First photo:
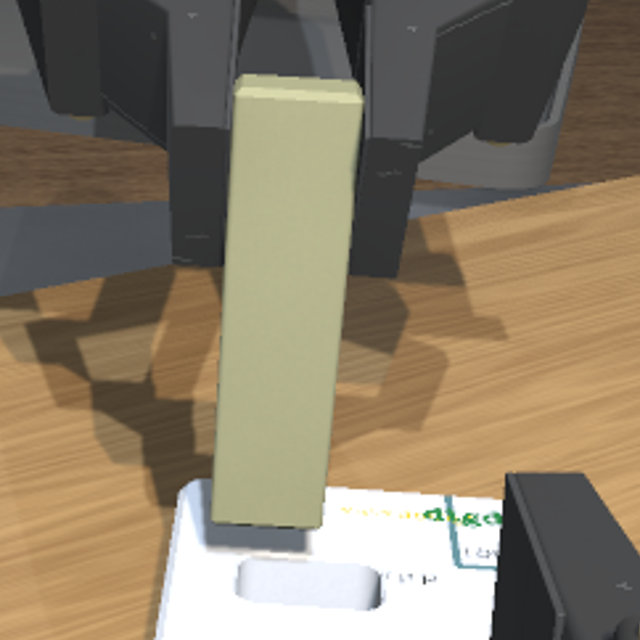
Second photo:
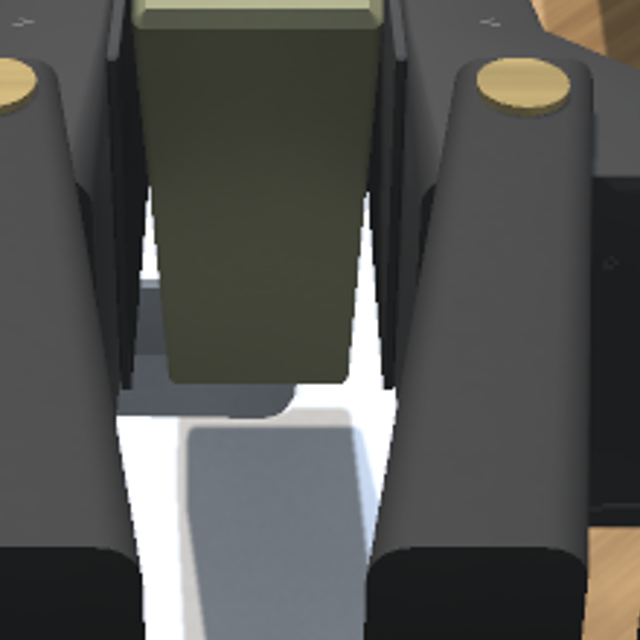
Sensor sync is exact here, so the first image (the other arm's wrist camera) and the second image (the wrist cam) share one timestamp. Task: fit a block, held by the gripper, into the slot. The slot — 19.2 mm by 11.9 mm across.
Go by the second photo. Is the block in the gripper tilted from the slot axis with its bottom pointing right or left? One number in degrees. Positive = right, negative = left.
0

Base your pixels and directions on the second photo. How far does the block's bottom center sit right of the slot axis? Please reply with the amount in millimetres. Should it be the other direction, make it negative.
6.2

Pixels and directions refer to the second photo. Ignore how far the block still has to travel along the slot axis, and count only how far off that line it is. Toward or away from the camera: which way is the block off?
Toward the camera

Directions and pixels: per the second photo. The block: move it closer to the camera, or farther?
Farther

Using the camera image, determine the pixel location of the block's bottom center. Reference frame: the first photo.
(265, 516)

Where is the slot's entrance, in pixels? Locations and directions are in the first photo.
(309, 580)

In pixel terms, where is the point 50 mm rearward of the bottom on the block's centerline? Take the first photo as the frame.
(294, 145)

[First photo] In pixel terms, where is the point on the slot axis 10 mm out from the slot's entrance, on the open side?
(315, 515)

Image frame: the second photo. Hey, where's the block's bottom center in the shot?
(258, 345)

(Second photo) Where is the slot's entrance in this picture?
(185, 349)

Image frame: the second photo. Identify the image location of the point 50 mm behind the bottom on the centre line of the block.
(257, 31)

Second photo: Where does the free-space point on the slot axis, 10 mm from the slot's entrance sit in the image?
(181, 302)

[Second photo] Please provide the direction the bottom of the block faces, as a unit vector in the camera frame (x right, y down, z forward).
[0.00, 0.56, 0.83]

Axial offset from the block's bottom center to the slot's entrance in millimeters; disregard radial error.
7.7 mm

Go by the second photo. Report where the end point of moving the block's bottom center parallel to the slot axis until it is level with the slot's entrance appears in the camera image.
(258, 380)

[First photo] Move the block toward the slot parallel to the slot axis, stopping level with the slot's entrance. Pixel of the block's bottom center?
(262, 565)

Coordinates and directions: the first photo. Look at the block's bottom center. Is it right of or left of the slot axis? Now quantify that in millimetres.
left, 6.5 mm
